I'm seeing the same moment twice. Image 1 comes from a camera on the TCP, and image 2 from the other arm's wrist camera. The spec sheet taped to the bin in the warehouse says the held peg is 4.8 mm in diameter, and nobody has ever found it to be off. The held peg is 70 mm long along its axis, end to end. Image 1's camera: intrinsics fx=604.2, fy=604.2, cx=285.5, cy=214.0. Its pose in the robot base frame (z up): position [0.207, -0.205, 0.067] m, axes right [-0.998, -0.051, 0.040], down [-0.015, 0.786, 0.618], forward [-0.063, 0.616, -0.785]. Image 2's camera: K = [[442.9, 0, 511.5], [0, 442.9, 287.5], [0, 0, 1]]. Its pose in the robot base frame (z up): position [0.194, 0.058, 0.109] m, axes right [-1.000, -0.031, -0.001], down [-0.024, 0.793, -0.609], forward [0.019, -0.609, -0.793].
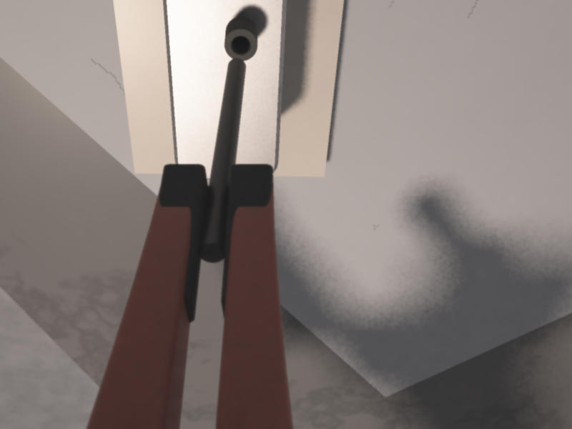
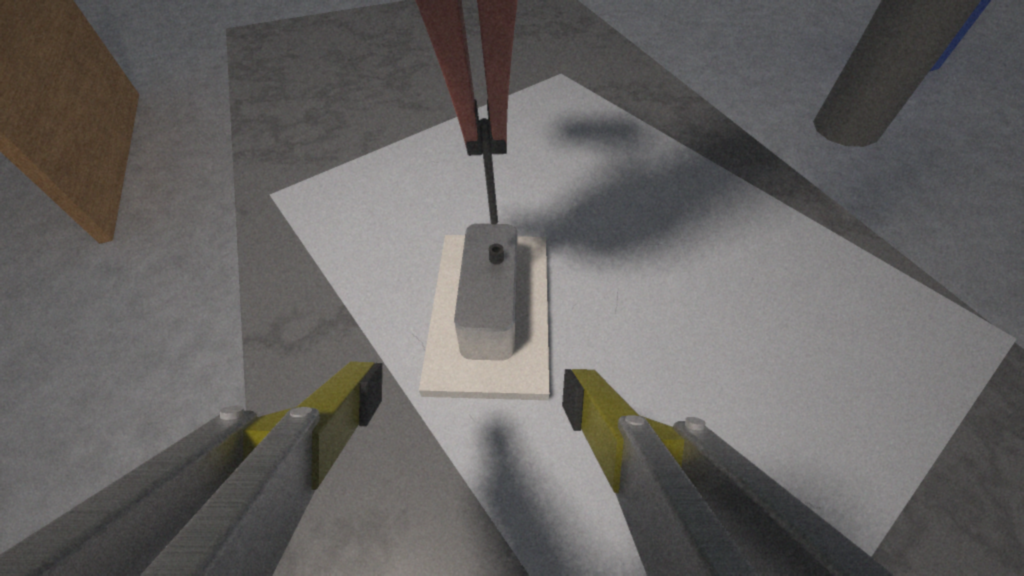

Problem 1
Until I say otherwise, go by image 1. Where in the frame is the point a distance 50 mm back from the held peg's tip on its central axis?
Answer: (221, 182)
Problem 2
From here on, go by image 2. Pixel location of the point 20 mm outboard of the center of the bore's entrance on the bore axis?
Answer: (495, 226)
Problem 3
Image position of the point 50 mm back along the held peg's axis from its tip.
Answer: (487, 155)
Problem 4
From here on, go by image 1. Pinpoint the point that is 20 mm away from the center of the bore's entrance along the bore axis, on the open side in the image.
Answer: (239, 75)
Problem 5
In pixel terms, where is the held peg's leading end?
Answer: (237, 65)
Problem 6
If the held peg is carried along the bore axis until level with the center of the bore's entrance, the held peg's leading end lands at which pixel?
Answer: (238, 35)
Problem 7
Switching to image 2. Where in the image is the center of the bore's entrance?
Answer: (496, 248)
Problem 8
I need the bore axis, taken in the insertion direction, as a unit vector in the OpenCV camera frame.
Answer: [0.00, 0.61, 0.79]
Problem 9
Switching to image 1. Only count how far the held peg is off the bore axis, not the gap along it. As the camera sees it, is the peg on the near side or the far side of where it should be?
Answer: the near side
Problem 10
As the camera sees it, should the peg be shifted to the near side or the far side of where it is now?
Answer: the far side
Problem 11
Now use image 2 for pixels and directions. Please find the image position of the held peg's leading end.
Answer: (494, 222)
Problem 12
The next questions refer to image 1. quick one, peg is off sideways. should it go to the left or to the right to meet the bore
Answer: to the right
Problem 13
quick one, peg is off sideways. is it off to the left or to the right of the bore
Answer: to the left
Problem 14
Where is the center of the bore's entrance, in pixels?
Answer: (240, 45)
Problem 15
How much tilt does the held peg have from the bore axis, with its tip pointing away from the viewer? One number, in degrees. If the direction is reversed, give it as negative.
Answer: -2.4
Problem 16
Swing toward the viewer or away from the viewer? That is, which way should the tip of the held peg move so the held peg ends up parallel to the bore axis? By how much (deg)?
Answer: Away, 2.4°
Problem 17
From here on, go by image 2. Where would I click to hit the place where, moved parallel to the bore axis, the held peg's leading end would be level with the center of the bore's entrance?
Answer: (495, 245)
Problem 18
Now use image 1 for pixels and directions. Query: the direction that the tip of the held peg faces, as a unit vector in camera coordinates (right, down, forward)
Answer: [0.00, -0.65, 0.76]
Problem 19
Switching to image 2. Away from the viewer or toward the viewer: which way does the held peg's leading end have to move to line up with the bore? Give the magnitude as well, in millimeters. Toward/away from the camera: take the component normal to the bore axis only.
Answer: Toward, 3.0 mm
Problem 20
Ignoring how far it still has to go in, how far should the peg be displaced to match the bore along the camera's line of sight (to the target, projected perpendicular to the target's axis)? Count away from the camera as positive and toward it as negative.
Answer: -3.0 mm
